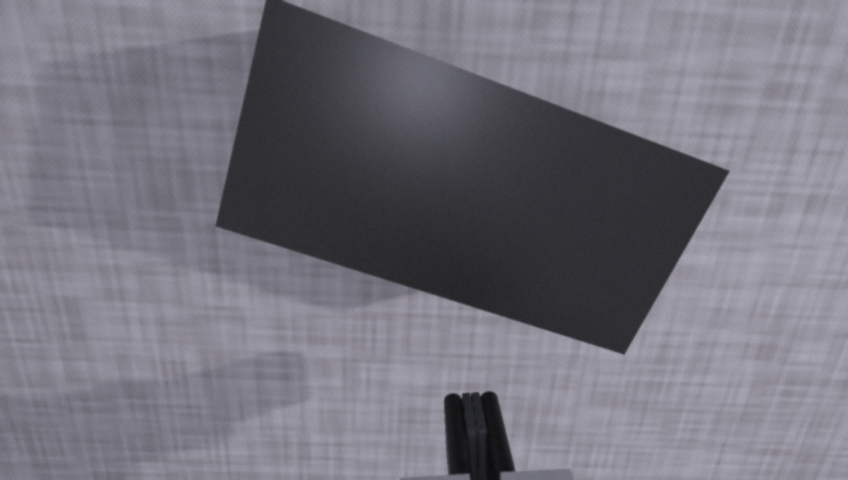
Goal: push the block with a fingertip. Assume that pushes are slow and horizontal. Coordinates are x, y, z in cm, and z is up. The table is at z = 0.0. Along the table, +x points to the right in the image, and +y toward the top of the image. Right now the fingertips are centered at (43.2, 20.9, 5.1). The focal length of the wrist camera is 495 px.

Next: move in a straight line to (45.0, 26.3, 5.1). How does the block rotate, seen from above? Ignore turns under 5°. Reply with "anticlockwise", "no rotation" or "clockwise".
anticlockwise

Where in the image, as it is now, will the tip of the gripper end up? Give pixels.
(549, 244)

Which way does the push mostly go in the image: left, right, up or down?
up

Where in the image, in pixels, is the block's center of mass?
(457, 167)
